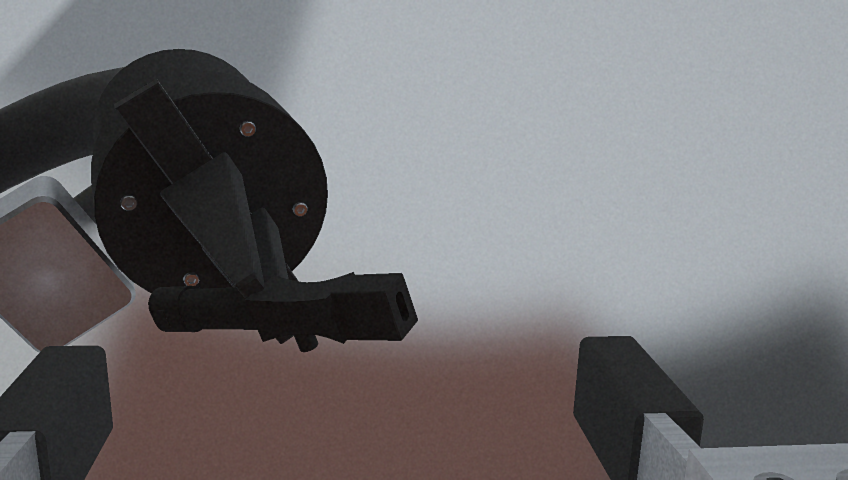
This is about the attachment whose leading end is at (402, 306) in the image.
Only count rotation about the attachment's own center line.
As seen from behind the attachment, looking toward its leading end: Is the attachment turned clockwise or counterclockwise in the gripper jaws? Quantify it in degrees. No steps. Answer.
16° counterclockwise
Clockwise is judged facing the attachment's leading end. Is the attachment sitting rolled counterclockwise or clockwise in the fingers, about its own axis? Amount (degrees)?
16° clockwise
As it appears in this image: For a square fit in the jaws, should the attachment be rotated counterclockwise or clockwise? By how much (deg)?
16° counterclockwise
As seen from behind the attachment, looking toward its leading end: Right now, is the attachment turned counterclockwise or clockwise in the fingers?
Counterclockwise
